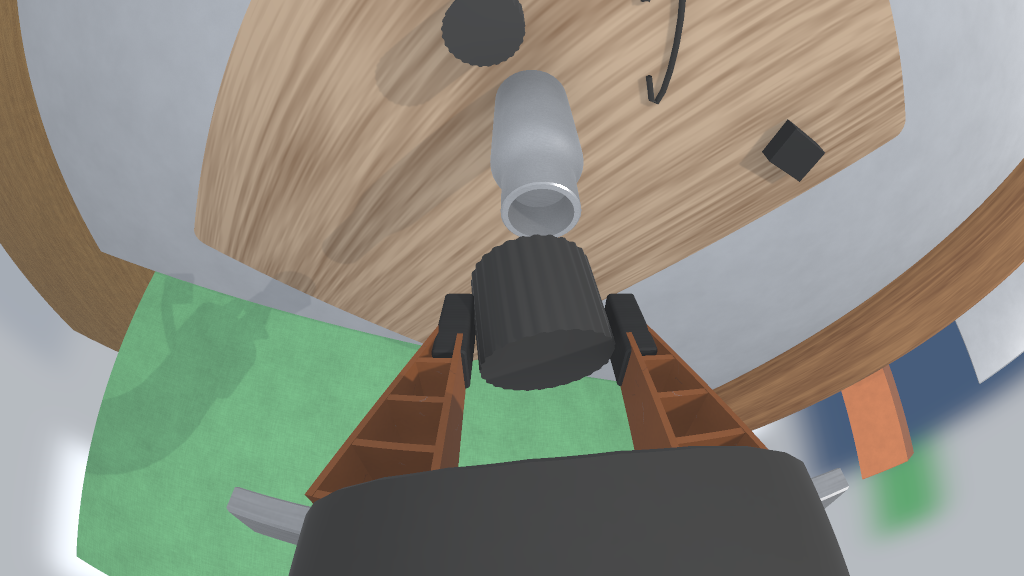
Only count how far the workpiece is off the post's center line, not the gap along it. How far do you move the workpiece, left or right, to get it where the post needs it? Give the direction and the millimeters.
4.9 mm right
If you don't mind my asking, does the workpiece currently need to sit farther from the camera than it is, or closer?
farther
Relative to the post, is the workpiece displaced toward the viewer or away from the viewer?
Toward the viewer
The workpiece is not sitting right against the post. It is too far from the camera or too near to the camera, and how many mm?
Too near to the camera, by 5.4 mm.
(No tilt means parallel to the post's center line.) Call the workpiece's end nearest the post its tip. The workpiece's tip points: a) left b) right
a
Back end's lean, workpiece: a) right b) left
a
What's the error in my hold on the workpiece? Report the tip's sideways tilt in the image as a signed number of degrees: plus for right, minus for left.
-8°
